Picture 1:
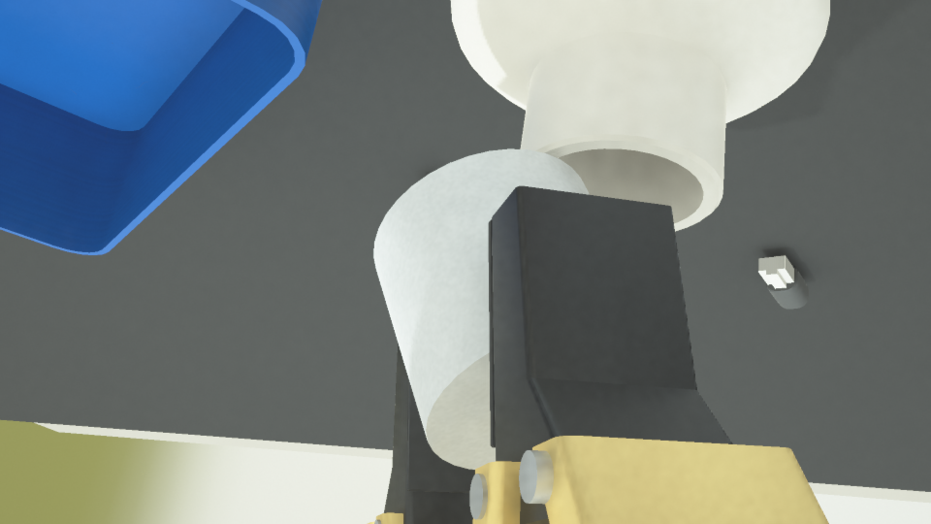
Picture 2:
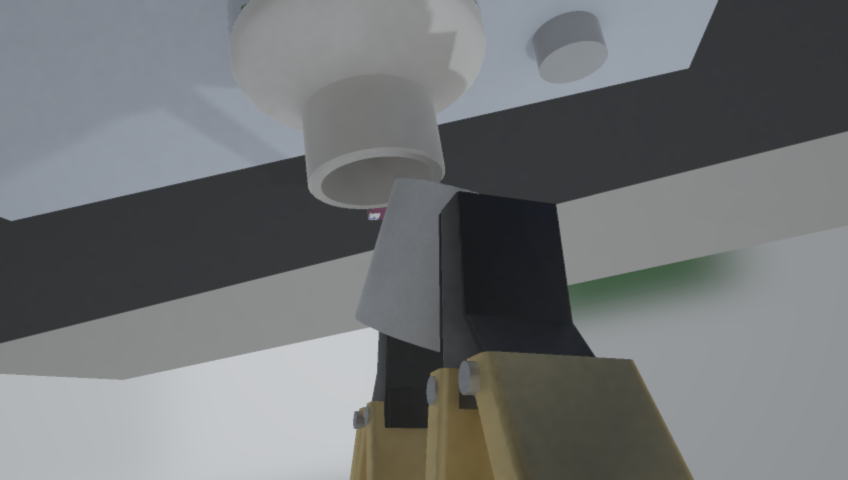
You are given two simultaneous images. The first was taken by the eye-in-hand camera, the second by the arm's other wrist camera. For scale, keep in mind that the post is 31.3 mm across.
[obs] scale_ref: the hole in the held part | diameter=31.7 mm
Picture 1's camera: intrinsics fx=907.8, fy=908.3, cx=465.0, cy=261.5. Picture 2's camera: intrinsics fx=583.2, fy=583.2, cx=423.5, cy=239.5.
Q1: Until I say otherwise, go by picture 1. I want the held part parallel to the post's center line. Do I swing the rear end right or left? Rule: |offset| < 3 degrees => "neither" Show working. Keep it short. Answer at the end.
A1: Leading end at x=482, y=233
10 mm back along its center line: x=502, y=281
If it were straight, that would be at x=473, y=293
The difference has a component of 28.3 px right
At about 6.75 px/mm, that's 28.3 / 6.75 = 4.2 mm
Its rear end leans asin(4.2 / 10) = 25° that way, so its leading end points left
=> Left

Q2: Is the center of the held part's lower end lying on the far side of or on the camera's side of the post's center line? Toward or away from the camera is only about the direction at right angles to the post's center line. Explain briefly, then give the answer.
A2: Picture 1: leading end at x=482, y=233, post at x=617, y=193
Picture 2: leading end at x=469, y=201, post at x=377, y=182
Let g be the gap along the axis, d the offset away from picture 1's camera, and s the offset to the right in picture 1
s ≈ -19.7 mm
In picture 1 it looks 7.8 mm out along the axis: 0.88 g + 0.48 d + 0.04 s = 7.8
In picture 2 it looks 6.5 mm out along the axis: 0.91 g - 0.41 d + 0.02 s = 6.5
Solving: g = 8.6 mm, d = 2.2 mm
=> Far side

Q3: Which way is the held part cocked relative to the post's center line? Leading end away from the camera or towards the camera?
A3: Away
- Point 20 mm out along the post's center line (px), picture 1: x=606, y=314
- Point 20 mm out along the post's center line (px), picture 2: x=388, y=266
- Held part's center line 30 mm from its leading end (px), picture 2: x=431, y=332
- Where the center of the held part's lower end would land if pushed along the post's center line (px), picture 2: x=463, y=166
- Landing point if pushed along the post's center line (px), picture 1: x=490, y=185
